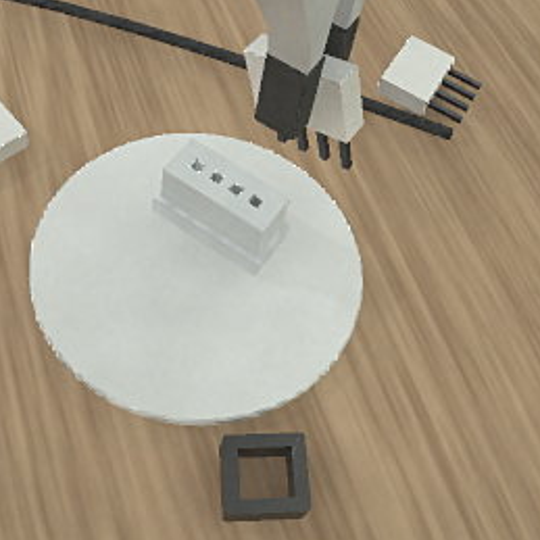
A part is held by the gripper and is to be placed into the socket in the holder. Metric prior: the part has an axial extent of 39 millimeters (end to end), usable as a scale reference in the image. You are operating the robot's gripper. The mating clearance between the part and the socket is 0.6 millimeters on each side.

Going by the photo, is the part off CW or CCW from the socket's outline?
It's off 4° CW.

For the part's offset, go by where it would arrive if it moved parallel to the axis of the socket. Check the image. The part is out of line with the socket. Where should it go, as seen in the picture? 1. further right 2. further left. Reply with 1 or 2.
2

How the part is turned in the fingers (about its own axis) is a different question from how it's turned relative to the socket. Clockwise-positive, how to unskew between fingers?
-4°

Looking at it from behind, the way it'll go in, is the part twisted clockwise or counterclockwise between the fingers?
clockwise

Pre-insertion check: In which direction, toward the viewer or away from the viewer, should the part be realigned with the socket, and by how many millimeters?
Away from the viewer, 2.5 mm

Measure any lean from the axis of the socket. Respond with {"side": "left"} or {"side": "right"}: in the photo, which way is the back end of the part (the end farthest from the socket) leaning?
{"side": "left"}
